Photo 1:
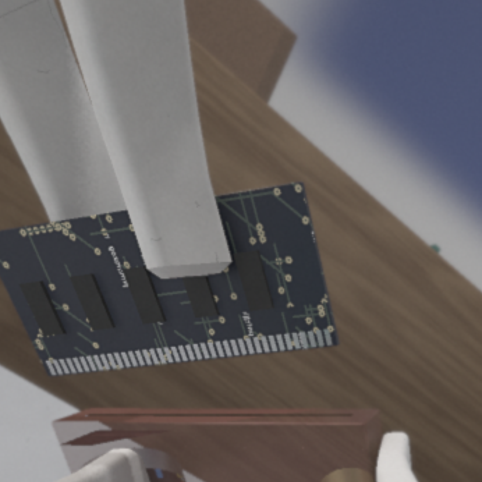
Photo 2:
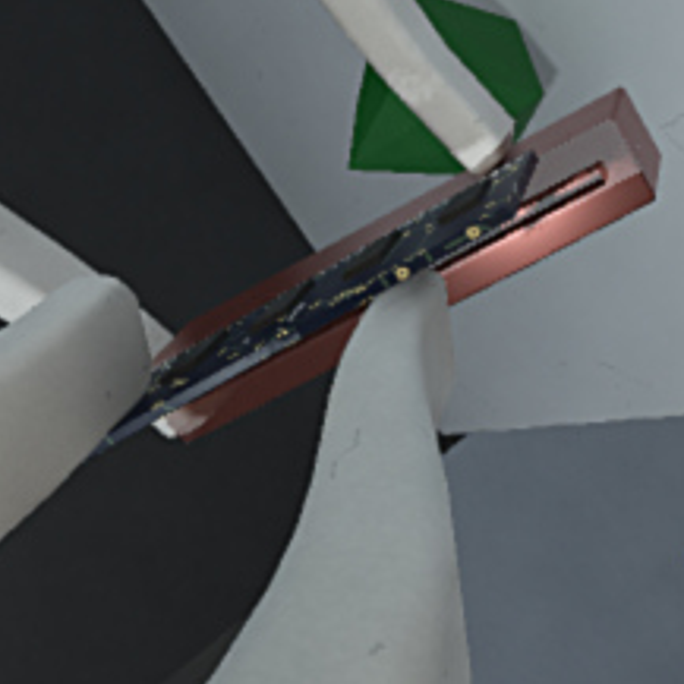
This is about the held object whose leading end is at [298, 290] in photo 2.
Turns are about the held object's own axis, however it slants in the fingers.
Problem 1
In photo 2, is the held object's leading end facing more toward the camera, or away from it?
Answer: away
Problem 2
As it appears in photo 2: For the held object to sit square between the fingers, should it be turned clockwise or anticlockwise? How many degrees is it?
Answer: clockwise, 28°
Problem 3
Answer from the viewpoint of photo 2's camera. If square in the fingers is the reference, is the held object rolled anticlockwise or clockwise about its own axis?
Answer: anticlockwise
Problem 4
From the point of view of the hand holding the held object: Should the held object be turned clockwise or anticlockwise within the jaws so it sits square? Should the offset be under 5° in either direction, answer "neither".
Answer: clockwise
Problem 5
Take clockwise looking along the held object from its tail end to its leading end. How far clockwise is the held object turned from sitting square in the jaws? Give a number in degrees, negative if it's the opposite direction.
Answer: -28
